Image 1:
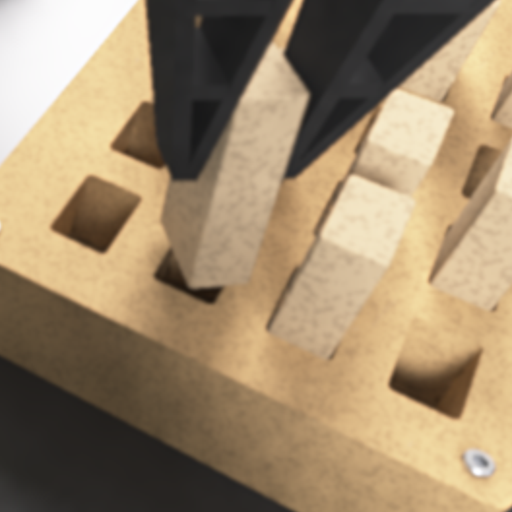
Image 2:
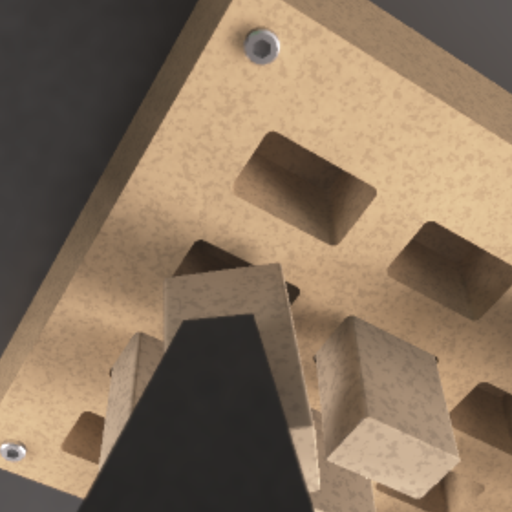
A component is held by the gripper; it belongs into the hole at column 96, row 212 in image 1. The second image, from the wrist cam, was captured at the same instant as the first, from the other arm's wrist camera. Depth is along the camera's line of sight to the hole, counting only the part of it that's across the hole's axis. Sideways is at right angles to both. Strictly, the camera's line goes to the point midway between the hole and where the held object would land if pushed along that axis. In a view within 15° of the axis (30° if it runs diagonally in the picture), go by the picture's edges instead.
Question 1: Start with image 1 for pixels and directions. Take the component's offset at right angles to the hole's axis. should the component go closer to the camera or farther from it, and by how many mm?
farther from the camera, 4 mm

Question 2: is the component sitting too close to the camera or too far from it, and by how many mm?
too close to the camera, 4 mm

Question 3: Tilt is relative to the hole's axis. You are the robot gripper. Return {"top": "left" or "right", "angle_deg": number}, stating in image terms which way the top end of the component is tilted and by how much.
{"top": "left", "angle_deg": 6}

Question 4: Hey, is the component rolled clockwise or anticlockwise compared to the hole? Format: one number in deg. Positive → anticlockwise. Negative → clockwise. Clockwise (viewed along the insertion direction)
38

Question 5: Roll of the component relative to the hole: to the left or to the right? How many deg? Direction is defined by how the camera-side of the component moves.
right, 38 degrees

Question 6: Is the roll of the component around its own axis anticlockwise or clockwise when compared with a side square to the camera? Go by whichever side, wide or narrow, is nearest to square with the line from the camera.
anticlockwise

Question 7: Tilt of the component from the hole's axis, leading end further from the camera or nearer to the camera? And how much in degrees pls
nearer, 1 degree
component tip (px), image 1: (202, 250)
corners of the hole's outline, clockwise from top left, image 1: (89, 172), (144, 196), (104, 256), (47, 229)
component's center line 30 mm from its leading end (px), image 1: (242, 102)
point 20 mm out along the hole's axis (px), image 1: (125, 125)
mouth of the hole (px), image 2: (304, 191)
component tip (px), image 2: (226, 299)
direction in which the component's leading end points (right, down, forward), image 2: [-0.08, -0.61, 0.79]
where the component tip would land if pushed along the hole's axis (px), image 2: (226, 285)
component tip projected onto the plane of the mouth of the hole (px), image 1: (196, 263)
